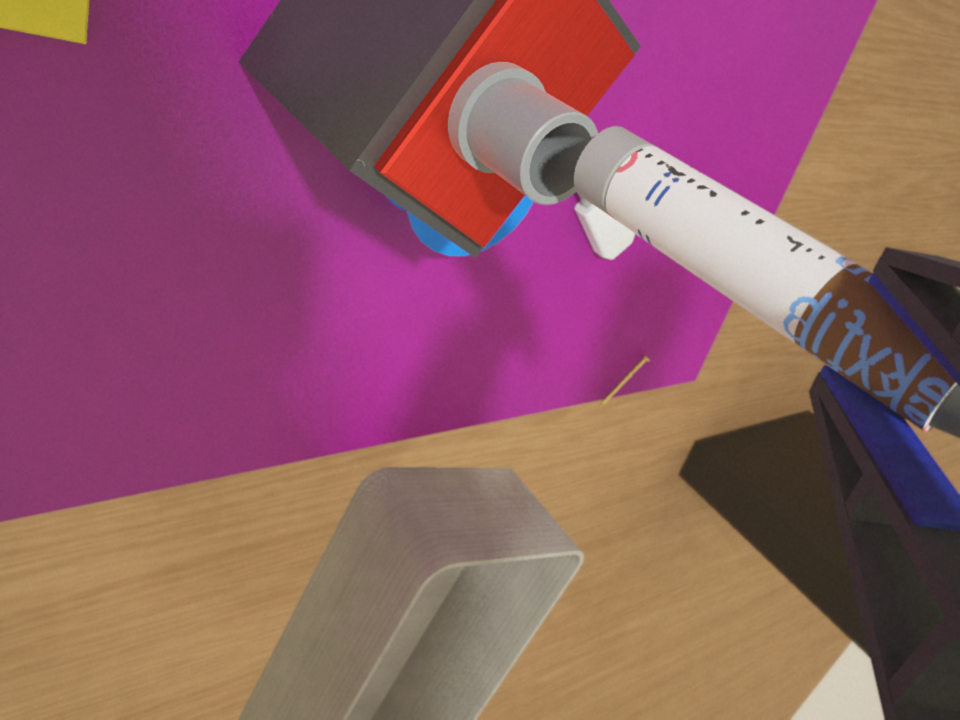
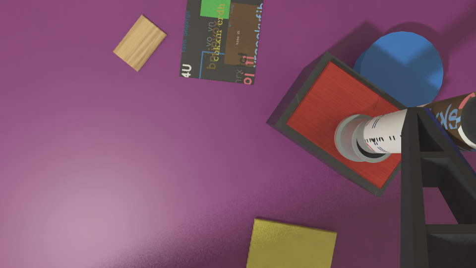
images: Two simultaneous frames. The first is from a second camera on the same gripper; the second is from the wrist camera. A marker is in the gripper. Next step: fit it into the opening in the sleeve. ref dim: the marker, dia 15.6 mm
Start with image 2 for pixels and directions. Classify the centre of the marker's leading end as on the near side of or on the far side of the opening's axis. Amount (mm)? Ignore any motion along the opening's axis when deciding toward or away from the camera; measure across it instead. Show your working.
Image 2: leading end at (373, 135), opening at (374, 140)
Image 1: leading end at (599, 161), opening at (561, 160)
Let g be the gap along the axis, d the offset away from image 2's camera, and s the offset downward in image 2
s ≈ -2.2 mm
In image 2 it looks -0.8 mm out along the axis: 0.31 g + 0.95 d + 0.02 s = -0.8
In image 1 it looks 6.6 mm out along the axis: 0.71 g + 0.21 d - 0.67 s = 6.6
Solving: g = 8.3 mm, d = -3.5 mm
=> Near side, 3.5 mm

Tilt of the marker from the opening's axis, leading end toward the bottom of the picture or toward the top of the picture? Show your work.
Leading end at (373, 135)
50 mm back along its center line: (430, 128)
If it were straight, that would be at (423, 142)
The difference has a component of 15.9 px toward the top of the picture
At about 3.14 px/mm, that's 15.9 / 3.14 = 5.1 mm
Its rear end leans asin(5.1 / 50) = 6° that way, so its leading end points toward the bottom of the picture
=> Down

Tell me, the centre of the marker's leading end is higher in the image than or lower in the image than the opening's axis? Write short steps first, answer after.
Leading end at (373, 135), opening at (374, 140)
Gap along the axis ≈ 8.4 mm
Pushed straight in, it lands at (367, 134)
Its miss has a component of 4.7 px toward the top of the picture
Scale that way ≈ 2.18 px/mm
Offset = 4.7 / 2.18 = 2.2 mm
=> Higher

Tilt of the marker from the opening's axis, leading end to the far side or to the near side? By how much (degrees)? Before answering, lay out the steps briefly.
Leading end at (373, 135)
50 mm back along its center line: (430, 128)
If it were straight, that would be at (423, 142)
The difference has a component of 4.6 px to the far side
At about 3.12 px/mm, that's 4.6 / 3.12 = 1.5 mm
Its rear end leans asin(1.5 / 50) = 2° that way, so its leading end points to the near side
=> Near side, 2 degrees

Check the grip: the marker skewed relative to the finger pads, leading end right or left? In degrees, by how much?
Left, 3 degrees
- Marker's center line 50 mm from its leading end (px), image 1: (803, 290)
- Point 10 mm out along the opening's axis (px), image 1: (590, 180)
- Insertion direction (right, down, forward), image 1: [-0.52, -0.56, 0.64]
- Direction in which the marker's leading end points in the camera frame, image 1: [-0.59, -0.58, 0.56]
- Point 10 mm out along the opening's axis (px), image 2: (381, 142)
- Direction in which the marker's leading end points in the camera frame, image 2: [-0.05, 0.04, 1.00]
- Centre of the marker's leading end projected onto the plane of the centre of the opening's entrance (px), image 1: (575, 145)

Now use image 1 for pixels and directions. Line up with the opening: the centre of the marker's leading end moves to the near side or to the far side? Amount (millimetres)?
Near side, 1.1 mm
